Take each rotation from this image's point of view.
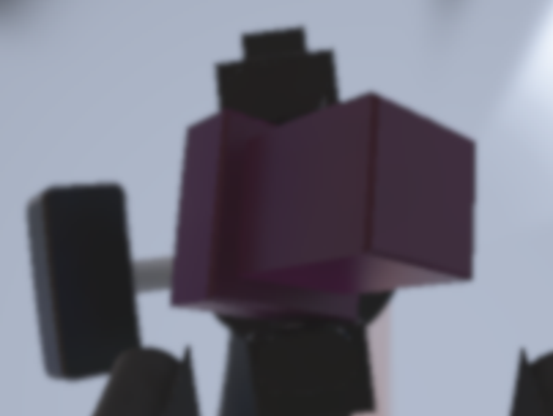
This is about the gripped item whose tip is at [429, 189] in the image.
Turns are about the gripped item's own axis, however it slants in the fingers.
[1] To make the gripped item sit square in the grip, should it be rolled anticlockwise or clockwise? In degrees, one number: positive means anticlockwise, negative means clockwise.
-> 13
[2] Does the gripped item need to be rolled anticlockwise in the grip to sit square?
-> Yes
